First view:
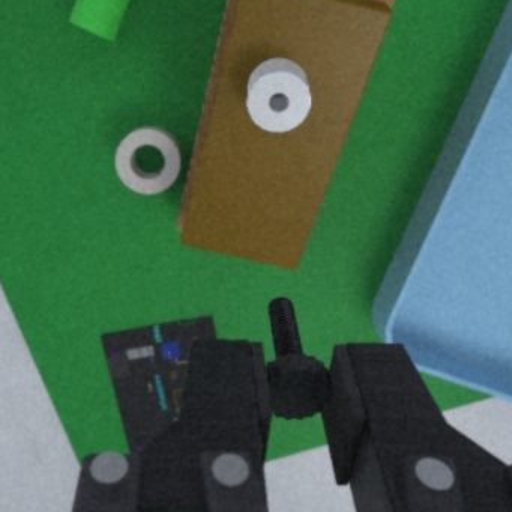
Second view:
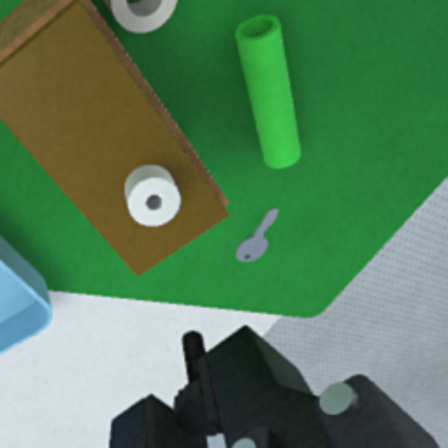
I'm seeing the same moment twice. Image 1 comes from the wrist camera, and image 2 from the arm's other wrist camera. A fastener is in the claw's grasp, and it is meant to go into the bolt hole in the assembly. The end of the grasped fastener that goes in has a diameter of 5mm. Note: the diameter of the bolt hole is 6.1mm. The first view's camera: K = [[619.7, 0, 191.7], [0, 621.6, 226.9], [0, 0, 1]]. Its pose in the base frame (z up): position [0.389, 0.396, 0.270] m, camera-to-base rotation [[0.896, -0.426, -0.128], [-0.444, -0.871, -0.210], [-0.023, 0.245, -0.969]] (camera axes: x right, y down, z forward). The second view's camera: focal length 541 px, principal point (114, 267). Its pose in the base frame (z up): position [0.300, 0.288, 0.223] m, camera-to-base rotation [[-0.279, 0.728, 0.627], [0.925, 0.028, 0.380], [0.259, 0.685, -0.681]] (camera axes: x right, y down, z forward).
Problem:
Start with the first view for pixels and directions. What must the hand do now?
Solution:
Swing the fastener's rear end 5.0° left, pivoting on its tip. Shift the fastener 2.6 mm right and 7.3 mm closer to the camera. Then guide it straight in.
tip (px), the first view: (280, 306)
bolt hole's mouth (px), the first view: (278, 103)
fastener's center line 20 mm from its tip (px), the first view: (294, 384)
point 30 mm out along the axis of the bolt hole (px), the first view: (281, 142)
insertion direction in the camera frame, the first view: [0.09, -0.53, 0.85]
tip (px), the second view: (192, 338)
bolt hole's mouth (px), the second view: (154, 202)
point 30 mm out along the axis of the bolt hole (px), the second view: (167, 239)
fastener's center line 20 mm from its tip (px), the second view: (204, 406)
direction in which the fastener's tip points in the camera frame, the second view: [0.00, -0.55, 0.84]
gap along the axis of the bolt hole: 90.0 mm
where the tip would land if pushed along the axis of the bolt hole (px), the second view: (142, 187)
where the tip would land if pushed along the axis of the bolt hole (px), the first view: (271, 125)

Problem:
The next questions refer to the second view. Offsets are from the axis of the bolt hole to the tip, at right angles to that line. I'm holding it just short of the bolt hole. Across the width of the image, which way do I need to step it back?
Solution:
To the right.

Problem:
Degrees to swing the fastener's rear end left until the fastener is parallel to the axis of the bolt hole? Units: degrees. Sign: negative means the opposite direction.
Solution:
-5.2

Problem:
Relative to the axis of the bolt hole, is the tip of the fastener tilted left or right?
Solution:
right
